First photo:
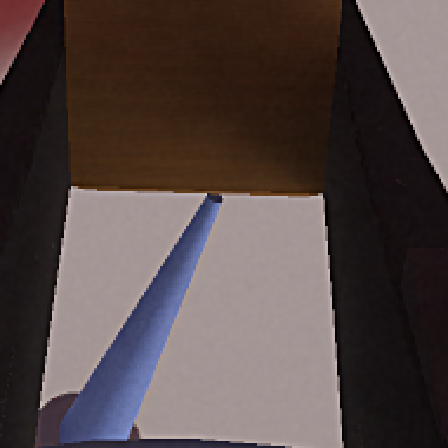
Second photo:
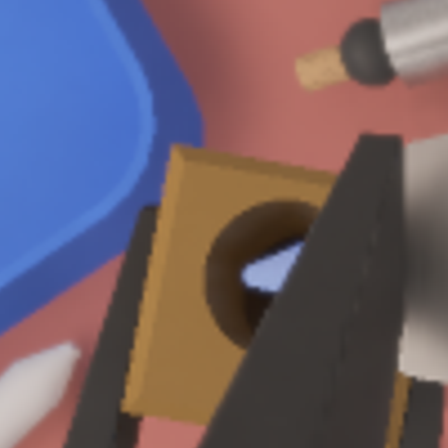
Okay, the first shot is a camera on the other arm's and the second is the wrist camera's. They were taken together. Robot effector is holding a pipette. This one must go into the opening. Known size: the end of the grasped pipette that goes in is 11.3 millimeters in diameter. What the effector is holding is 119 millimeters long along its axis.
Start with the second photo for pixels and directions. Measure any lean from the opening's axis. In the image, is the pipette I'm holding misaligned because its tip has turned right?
No
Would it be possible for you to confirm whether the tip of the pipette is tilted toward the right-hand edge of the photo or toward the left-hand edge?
It is tilted toward the left-hand edge.
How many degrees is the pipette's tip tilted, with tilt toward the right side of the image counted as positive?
-20°
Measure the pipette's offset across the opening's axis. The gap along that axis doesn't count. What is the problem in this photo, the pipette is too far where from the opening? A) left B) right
A
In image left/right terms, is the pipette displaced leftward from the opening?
Yes
